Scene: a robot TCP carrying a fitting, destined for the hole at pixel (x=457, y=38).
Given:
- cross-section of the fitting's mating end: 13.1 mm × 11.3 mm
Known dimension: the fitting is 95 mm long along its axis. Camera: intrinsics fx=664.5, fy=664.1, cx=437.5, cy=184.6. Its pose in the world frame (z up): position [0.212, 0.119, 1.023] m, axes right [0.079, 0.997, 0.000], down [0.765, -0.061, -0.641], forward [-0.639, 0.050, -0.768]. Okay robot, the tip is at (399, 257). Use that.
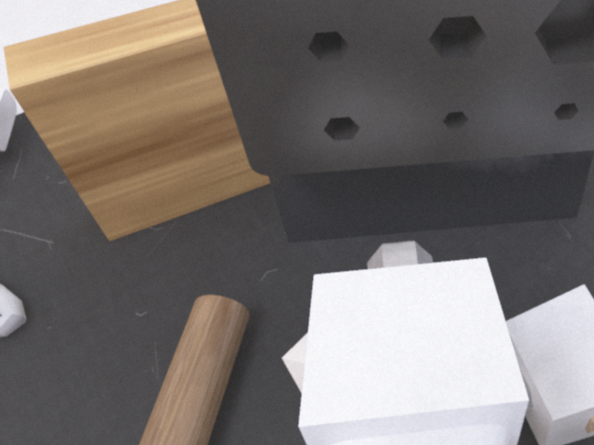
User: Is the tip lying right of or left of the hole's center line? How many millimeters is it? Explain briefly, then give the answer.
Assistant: Tip at (399, 257), hole at (457, 38)
Gap along the axis ≈ 53.6 mm
Pushed straight in, it lands at (384, 81)
Its miss has a component of 78.4 px left
Scale that way ≈ 4.04 px/mm
Offset = 78.4 / 4.04 = 19.4 mm
Answer: left, 19.4 mm
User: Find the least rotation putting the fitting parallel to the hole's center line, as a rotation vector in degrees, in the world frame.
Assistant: [0, 0, -1]
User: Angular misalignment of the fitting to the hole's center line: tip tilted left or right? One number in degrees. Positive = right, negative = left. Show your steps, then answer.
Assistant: Tip at (399, 257)
30 mm back along its center line: (413, 401)
If it were straight, that would be at (411, 401)
The difference has a component of 1.6 px right
At about 5.76 px/mm, that's 1.6 / 5.76 = 0.3 mm
Its rear end leans asin(0.3 / 30) = 1° that way, so its tip points left
Answer: -1
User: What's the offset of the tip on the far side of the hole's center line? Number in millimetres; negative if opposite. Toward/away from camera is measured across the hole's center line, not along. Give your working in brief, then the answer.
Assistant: Tip at (399, 257), hole at (457, 38)
Gap along the axis ≈ 53.6 mm
Pushed straight in, it lands at (384, 81)
Its miss has a component of 33.2 px away from the camera
Scale that way ≈ 3.16 px/mm
Offset = 33.2 / 3.16 = 10.5 mm
Answer: 10.5
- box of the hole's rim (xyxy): [430, 16, 485, 58]
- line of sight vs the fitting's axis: 56°
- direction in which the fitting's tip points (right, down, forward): [-0.12, -0.76, 0.64]
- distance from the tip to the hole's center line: 22.1 mm
